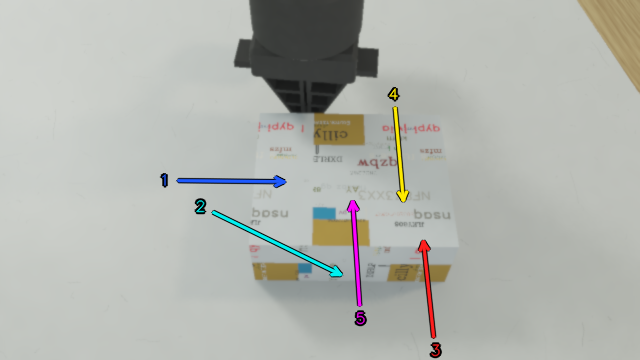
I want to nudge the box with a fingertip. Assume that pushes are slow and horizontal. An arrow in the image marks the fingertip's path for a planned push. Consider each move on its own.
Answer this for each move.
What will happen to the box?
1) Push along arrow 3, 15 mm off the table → It slides, and turns counterclockwise by about 15° (seen from above).
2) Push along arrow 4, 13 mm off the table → It slides, and turns clockwise by about 25° (seen from above).
